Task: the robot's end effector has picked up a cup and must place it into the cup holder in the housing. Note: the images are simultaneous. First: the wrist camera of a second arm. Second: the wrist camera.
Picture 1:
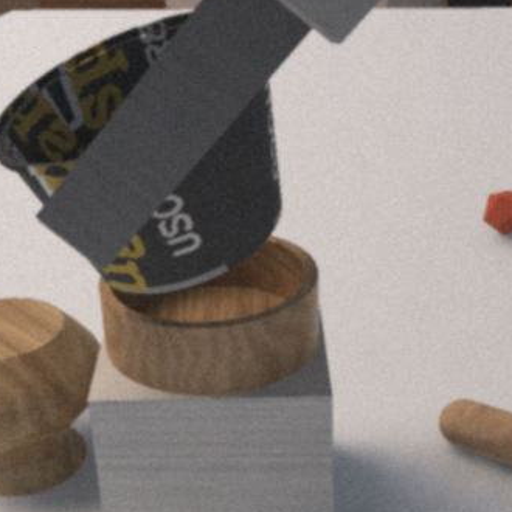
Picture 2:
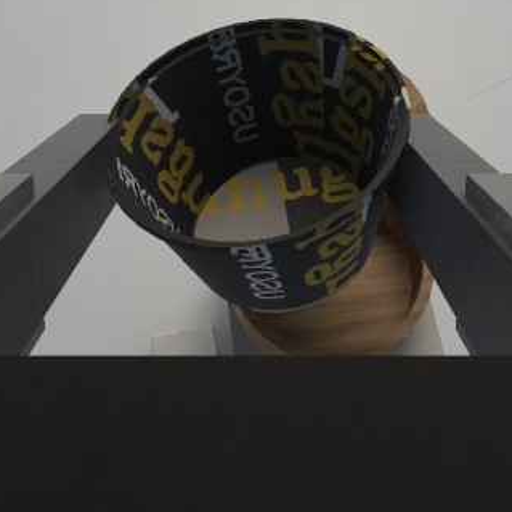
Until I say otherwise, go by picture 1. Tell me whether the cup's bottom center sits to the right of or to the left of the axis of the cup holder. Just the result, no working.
left
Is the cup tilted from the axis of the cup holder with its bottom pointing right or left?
right
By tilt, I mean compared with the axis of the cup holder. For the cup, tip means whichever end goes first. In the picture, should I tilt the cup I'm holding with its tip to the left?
Yes
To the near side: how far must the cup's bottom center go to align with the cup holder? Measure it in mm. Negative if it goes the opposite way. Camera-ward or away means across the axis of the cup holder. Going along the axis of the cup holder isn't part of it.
-12
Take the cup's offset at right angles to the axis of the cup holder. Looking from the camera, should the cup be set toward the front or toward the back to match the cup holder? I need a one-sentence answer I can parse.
It should be set toward the back.
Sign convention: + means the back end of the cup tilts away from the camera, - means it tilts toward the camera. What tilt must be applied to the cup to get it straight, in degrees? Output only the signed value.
+7
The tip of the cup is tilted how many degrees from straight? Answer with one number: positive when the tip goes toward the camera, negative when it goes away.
-7°
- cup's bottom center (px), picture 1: [187, 231]
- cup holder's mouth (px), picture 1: [206, 274]
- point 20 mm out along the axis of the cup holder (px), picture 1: [201, 197]
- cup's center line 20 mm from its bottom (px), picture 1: [155, 156]
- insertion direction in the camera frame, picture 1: [0.12, 0.88, 0.45]
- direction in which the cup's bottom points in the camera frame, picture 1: [0.39, 0.77, 0.51]
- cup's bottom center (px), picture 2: [281, 229]
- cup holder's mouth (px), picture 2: [330, 258]
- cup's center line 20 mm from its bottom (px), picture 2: [266, 174]
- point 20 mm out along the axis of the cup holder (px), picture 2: [337, 228]
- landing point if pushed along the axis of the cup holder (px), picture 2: [279, 254]
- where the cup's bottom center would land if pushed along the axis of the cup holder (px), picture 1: [192, 299]
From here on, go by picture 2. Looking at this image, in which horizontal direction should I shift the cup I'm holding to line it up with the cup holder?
To the right.
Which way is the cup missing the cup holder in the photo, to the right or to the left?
It's missing it to the left.
